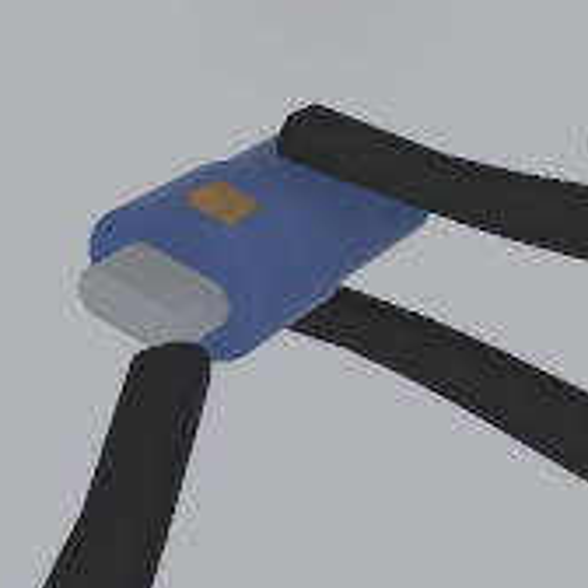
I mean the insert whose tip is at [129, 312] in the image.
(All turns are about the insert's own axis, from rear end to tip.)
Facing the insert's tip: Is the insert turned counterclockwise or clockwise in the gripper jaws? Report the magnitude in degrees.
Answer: 10° counterclockwise
